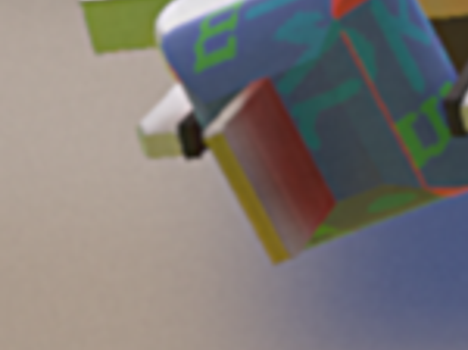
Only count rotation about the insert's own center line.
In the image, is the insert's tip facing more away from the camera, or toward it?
Toward

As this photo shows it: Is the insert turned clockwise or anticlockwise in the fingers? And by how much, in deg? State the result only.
16° anticlockwise
